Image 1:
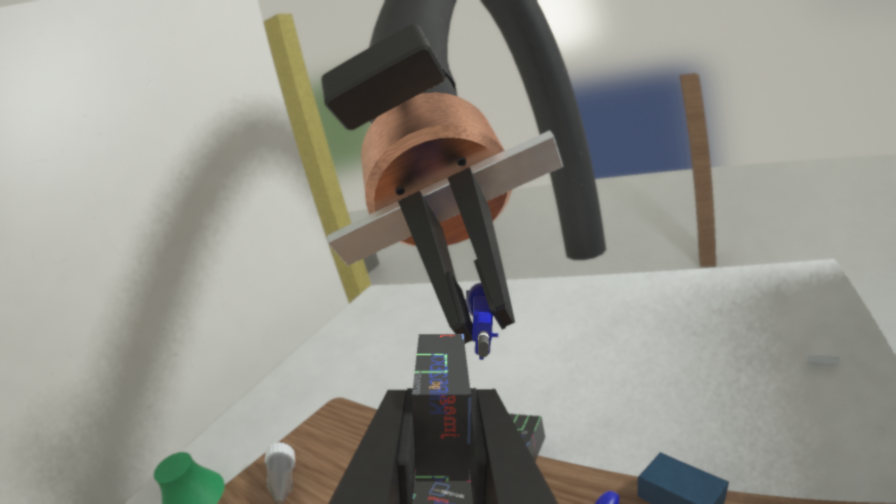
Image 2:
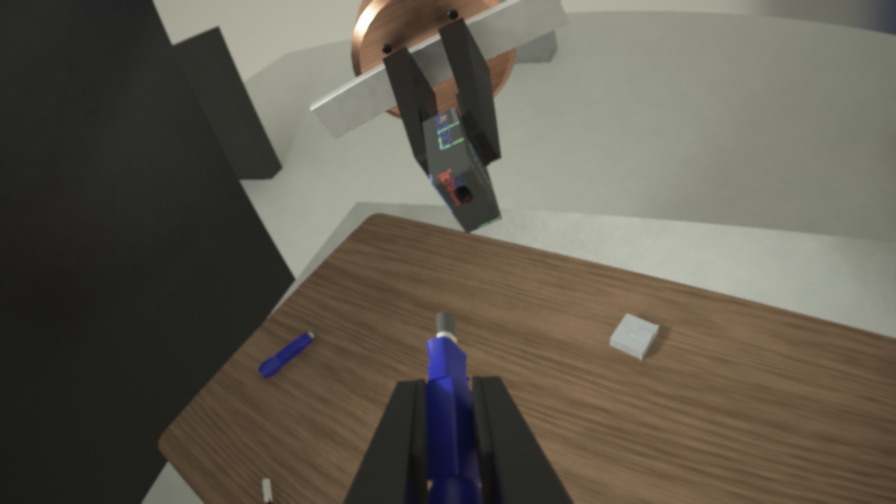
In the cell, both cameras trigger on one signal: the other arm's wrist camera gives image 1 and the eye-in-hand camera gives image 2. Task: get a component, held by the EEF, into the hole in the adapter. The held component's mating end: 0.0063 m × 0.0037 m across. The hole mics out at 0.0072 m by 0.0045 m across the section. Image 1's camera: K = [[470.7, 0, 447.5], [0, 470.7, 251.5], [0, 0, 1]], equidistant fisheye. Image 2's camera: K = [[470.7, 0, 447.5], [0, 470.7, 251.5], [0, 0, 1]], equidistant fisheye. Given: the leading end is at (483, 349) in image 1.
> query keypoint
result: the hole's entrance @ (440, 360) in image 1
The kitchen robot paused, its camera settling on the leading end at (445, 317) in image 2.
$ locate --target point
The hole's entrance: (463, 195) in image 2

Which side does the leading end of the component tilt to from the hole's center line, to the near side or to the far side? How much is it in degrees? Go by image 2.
1 degree to the near side

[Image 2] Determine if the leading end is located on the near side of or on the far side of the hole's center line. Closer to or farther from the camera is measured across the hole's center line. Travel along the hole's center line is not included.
far side

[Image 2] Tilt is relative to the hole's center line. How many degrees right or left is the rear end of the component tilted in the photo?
4° left.

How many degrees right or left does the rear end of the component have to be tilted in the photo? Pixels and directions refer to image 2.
4° right.

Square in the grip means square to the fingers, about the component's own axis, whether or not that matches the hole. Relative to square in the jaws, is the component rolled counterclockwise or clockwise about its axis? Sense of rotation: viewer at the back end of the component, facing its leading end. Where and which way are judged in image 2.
counterclockwise

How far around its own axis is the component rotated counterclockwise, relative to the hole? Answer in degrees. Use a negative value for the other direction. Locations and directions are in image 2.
2

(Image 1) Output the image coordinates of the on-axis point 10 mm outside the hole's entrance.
(440, 345)

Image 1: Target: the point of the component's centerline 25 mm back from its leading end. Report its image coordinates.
(482, 323)

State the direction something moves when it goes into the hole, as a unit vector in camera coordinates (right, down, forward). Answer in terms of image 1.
[0.02, 0.21, -0.98]

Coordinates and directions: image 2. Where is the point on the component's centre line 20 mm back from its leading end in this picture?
(449, 386)

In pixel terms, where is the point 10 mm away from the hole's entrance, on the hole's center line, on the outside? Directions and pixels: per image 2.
(468, 218)

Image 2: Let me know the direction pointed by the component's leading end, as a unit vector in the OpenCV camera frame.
[-0.05, -0.75, 0.66]

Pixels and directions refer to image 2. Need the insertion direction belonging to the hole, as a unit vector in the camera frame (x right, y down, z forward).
[-0.11, -0.72, 0.68]

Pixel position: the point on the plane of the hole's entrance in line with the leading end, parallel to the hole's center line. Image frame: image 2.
(435, 237)

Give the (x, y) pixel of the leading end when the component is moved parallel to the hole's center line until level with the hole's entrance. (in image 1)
(492, 392)

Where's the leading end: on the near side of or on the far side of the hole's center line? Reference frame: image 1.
far side

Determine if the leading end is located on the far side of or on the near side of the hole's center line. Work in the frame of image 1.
far side
